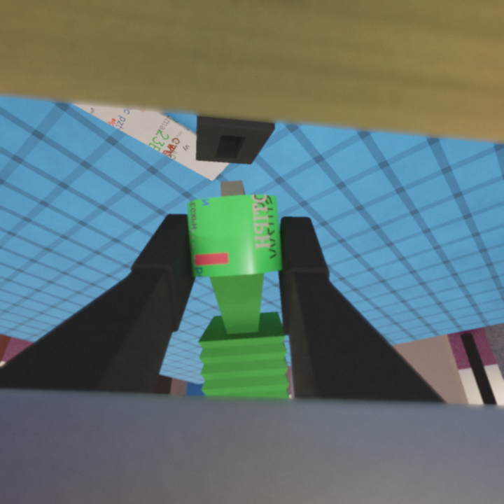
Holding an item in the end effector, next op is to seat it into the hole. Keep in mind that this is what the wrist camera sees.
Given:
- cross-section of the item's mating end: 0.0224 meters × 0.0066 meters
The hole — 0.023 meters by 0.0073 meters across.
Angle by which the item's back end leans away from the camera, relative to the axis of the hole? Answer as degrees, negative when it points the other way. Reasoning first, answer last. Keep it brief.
Tip at [233, 187]
50 mm back along its center line: [245, 340]
If it were straight, that would be at [230, 341]
The difference has a component of 0.6 px away from the camera
At about 0.79 px/mm, that's 0.6 / 0.79 = 0.8 mm
Its back end leans asin(0.8 / 50) = 1° that way, so its tip points towards the camera
Answer: 1
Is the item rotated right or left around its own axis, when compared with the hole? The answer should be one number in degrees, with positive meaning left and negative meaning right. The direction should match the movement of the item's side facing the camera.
11
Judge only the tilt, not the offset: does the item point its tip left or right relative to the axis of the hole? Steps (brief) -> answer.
Tip at [233, 187]
50 mm back along its center line: [245, 340]
If it were straight, that would be at [230, 341]
The difference has a component of 15.3 px right
At about 3.08 px/mm, that's 15.3 / 3.08 = 5.0 mm
Its back end leans asin(5.0 / 50) = 6° that way, so its tip points left
Answer: Left
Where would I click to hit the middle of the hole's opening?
[229, 148]
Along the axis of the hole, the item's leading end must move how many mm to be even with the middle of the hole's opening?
12.4 mm
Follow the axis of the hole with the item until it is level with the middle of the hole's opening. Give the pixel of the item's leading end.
[234, 149]
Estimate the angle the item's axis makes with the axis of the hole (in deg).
6 degrees
